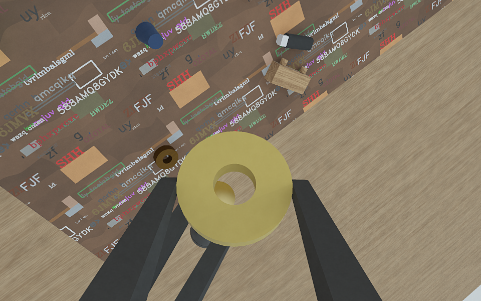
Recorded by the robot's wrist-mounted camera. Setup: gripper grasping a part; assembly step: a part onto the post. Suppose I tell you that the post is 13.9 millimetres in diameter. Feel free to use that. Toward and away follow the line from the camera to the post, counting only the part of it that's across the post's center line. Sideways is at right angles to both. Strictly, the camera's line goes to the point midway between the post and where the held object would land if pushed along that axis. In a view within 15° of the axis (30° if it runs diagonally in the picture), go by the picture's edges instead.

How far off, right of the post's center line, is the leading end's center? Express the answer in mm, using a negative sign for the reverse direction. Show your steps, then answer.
Leading end at (234, 190), post at (218, 197)
Gap along the axis ≈ 13.1 mm
Pushed straight on, it lands at (230, 199)
Its miss has a component of 12.2 px right
Scale that way ≈ 2.48 px/mm
Offset = 12.2 / 2.48 = 4.9 mm
Final answer: 4.9
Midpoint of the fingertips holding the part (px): (234, 183)
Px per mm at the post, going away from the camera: 2.4
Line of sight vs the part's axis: 16°
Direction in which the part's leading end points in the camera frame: [-0.02, 0.38, 0.93]
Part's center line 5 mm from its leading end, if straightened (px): (236, 187)
